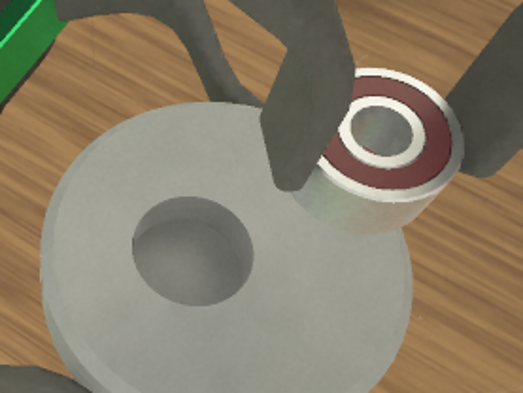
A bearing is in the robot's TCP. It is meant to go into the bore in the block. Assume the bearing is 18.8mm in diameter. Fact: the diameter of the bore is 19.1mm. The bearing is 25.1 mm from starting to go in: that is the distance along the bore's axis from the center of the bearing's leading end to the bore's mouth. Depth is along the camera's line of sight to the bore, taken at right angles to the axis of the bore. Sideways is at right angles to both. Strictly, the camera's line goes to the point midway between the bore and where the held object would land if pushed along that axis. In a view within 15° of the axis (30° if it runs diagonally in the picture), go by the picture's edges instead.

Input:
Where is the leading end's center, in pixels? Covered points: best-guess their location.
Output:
[355, 167]

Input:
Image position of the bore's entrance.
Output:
[192, 249]

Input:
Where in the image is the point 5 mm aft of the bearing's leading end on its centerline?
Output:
[369, 147]

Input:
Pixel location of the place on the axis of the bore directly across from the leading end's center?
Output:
[224, 172]

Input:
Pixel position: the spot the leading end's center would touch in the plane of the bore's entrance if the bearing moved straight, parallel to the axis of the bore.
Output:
[299, 246]

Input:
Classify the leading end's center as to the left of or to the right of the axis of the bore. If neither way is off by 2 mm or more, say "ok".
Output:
Right

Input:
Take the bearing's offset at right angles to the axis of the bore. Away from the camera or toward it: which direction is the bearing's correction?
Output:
Toward the camera.

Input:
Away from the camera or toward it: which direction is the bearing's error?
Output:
Away from the camera.
